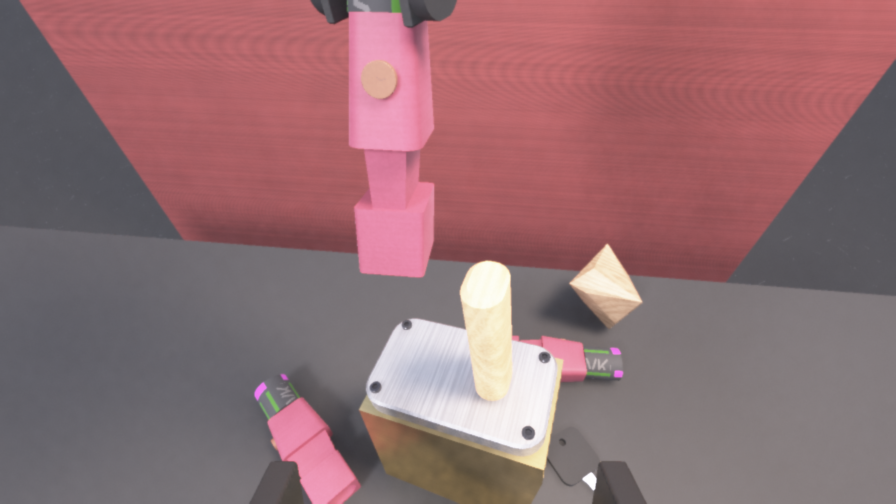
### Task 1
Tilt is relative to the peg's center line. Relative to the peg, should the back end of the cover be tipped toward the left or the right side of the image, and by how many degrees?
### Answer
Toward the left side, 11 degrees
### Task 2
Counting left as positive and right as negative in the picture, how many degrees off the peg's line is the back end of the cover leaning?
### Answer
-11°
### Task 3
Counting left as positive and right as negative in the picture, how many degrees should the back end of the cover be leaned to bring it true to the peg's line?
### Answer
11°
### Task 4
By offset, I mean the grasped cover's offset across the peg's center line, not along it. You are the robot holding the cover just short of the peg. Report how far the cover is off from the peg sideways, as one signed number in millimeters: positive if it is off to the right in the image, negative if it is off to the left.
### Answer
-22.4 mm
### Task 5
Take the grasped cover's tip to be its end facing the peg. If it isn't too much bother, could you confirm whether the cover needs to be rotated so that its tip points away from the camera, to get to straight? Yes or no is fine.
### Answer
Yes
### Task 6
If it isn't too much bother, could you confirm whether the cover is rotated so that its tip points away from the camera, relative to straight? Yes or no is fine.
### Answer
No
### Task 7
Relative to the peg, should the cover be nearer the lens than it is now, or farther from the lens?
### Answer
Nearer
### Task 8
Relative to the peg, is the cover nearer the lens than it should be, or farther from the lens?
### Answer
Farther
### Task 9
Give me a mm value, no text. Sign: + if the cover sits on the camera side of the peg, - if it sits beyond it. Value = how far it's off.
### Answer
-9.8
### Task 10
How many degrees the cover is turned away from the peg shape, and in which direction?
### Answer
15° counterclockwise
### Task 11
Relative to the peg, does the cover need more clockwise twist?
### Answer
Yes.
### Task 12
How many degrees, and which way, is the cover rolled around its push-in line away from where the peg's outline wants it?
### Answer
15° counterclockwise.
